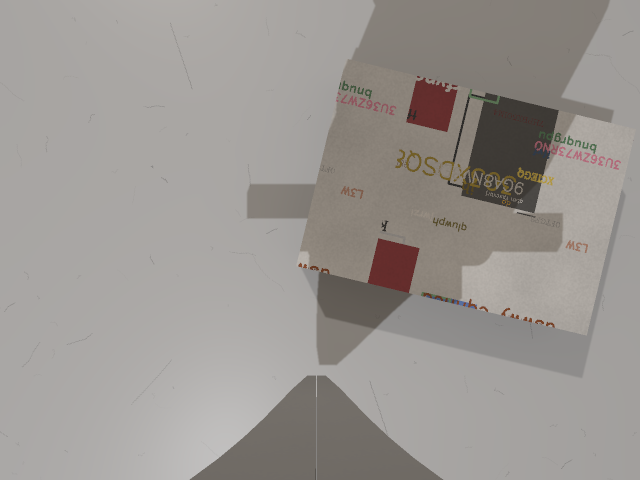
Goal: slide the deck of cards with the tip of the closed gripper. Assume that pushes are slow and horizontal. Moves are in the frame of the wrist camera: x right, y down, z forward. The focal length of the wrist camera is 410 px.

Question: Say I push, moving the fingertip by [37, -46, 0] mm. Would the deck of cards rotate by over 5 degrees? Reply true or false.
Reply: false

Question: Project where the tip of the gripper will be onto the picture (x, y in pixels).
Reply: [425, 254]

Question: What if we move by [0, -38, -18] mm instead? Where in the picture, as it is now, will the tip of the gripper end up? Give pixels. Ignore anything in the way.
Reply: [315, 281]
